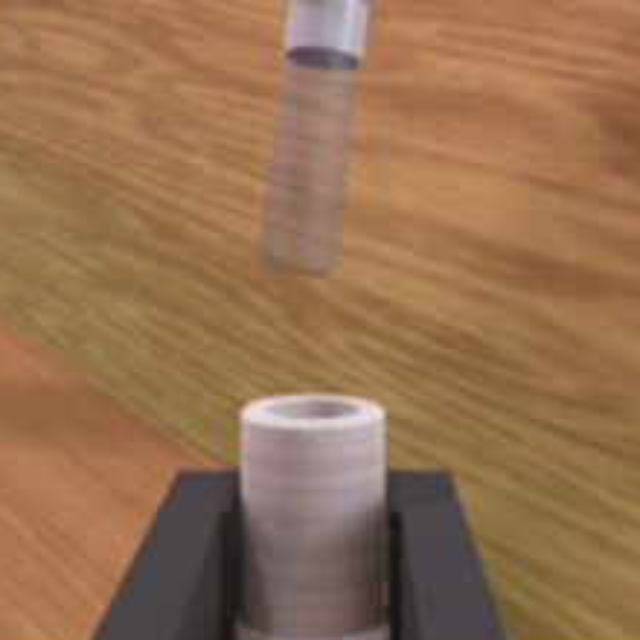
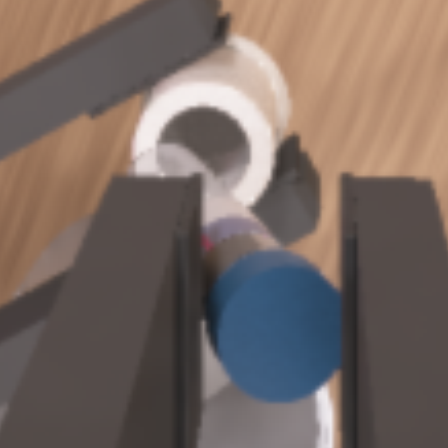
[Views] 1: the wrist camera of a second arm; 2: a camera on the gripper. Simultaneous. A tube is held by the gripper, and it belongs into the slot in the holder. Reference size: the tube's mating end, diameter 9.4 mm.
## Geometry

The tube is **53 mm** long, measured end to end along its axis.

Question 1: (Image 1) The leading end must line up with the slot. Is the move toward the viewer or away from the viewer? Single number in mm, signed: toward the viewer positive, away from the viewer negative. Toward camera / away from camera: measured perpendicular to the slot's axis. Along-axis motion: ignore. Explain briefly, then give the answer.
Image 1: leading end at (295,271), slot at (312,409)
Image 2: leading end at (164,184), slot at (203,153)
Let g be the gap along the axis, d the offset away from image 1's camera, and s the offset to the right in image 1
s ≈ -2.0 mm
In image 1 it looks 15.8 mm out along the axis: 0.98 g + 0.21 d = 15.8
In image 2 it looks 4.3 mm out along the axis: 0.24 g - 0.69 d + 0.68 s = 4.3
Solving: g = 16.6 mm, d = -2.4 mm
=> -2.4
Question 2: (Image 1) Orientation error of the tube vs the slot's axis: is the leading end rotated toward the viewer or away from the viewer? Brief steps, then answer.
If it were straight, the tube would be seen about 84° from end-on
It's seen about 98° from end-on
Its tail end leans 98 - 84 = 14° away from the viewer, so its leading end points toward the viewer
=> toward
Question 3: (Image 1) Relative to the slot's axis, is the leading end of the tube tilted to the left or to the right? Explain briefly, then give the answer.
Leading end at (295,271)
30 mm back along its center line: (326,27)
If it were straight, that would be at (295,13)
The difference has a component of 31.8 px to the right
At about 8.41 px/mm, that's 31.8 / 8.41 = 3.8 mm
Its tail end leans asin(3.8 / 30) = 7° that way, so its leading end points to the left
=> left
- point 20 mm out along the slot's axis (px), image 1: (312,240)
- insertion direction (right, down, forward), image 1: [0.00, 1.00, 0.01]
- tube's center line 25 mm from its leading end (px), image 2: (212,244)
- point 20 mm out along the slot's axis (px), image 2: (192,196)
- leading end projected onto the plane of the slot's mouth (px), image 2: (176,149)
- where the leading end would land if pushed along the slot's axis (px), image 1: (295,413)
